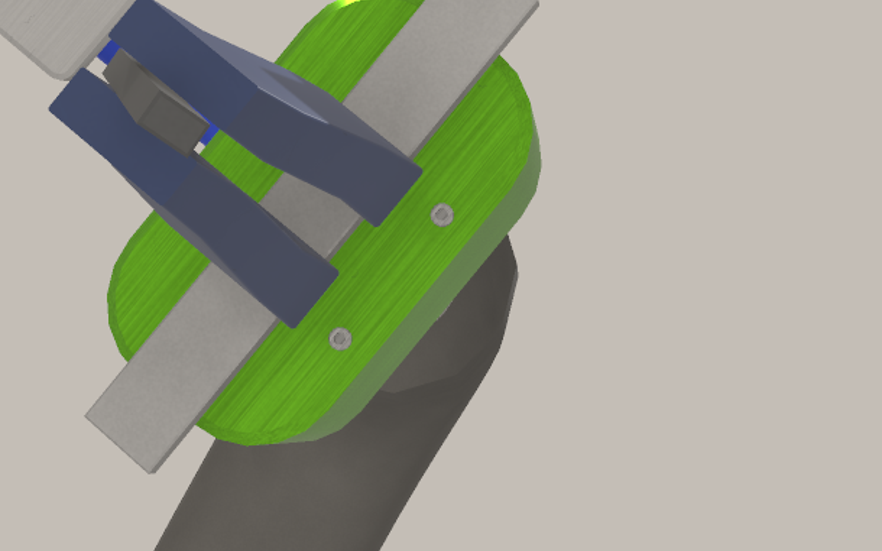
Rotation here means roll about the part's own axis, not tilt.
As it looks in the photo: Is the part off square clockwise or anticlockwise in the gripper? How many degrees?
anticlockwise, 4°

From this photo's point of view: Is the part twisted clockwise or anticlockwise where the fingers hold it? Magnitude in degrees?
anticlockwise, 4°
